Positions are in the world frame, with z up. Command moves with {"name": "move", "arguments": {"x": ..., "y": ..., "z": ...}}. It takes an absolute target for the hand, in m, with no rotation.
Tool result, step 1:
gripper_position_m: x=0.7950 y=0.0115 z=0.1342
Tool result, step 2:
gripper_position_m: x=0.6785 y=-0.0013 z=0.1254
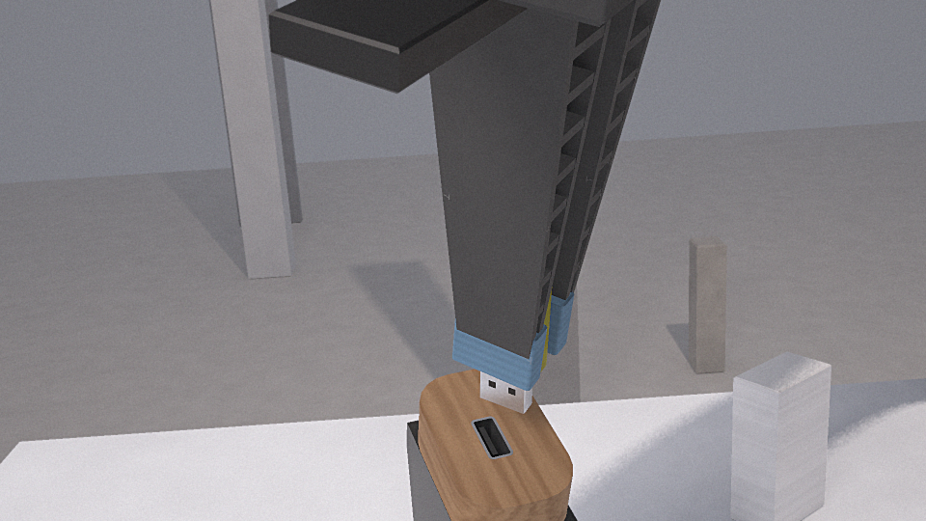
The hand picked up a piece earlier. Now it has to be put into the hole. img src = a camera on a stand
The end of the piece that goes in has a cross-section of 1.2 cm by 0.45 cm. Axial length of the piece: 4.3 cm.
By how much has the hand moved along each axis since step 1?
x=-0.1165 y=-0.0128 z=-0.0088
